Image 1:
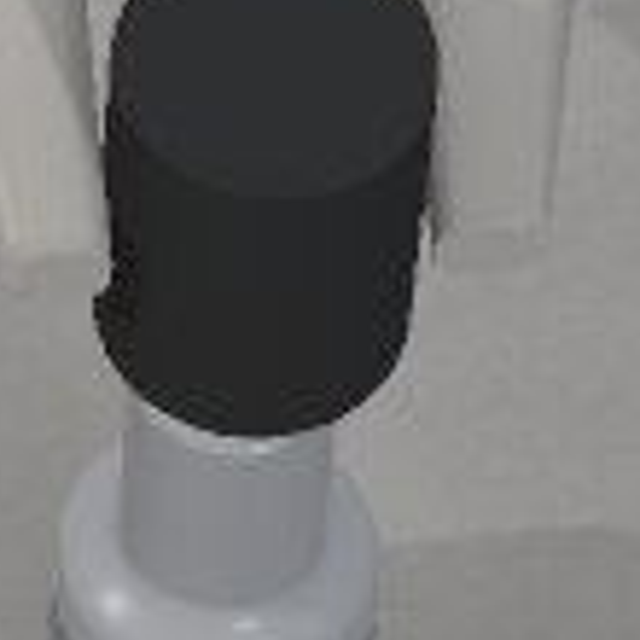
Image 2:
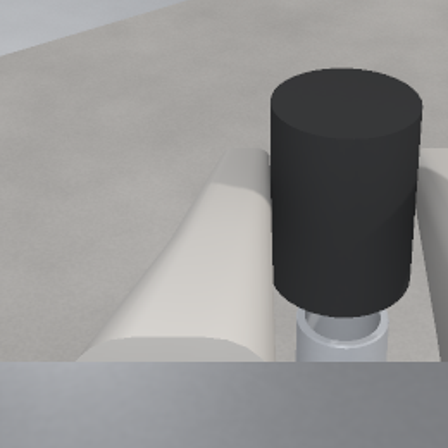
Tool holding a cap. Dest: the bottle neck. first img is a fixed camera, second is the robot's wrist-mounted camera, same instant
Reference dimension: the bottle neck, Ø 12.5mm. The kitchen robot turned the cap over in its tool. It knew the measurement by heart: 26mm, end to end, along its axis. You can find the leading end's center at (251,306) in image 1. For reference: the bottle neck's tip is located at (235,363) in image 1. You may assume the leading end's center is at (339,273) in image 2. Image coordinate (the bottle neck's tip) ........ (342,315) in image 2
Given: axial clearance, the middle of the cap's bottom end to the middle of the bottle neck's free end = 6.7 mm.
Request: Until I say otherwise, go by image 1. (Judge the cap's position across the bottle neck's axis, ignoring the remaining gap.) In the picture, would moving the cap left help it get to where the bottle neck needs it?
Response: Yes
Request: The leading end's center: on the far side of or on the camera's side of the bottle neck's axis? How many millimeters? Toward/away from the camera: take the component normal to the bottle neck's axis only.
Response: 0 mm
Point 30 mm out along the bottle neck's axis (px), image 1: (261,80)
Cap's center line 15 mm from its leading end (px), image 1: (264,165)
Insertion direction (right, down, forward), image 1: [0.05, 0.54, 0.84]
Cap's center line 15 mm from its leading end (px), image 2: (343,176)
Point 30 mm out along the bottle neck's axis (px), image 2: (350,120)
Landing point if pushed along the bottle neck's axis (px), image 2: (338,314)
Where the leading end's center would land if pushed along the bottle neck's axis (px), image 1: (245,367)
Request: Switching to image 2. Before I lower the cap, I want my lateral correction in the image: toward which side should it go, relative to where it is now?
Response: The right.
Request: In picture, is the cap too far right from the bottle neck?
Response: No
